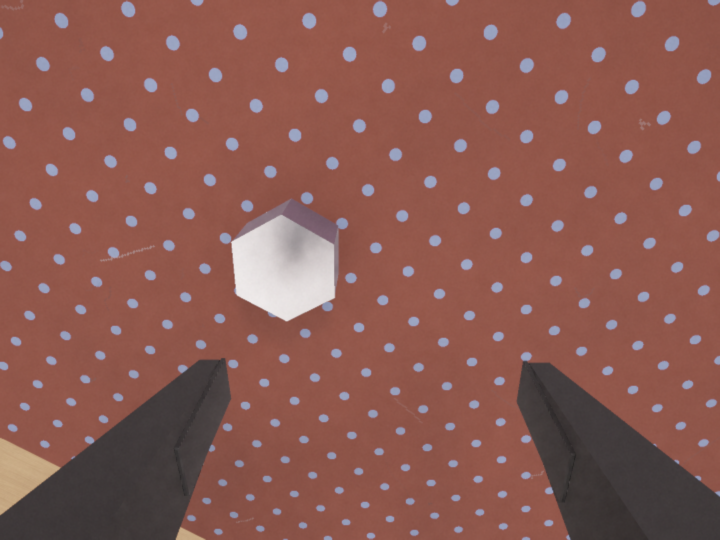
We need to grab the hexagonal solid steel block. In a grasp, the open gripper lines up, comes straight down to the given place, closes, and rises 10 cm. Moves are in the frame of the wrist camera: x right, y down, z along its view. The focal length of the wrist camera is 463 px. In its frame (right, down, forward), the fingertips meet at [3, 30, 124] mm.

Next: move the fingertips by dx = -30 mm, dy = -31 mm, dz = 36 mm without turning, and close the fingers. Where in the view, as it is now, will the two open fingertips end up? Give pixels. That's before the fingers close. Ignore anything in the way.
[170, 266] and [394, 266]

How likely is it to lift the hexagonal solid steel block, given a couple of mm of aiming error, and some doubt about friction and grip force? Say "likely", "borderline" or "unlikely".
likely

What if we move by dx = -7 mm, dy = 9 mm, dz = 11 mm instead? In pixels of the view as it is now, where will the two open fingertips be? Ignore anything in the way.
[214, 399] and [481, 402]

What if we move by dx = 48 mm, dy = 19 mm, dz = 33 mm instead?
[395, 412] and [627, 415]
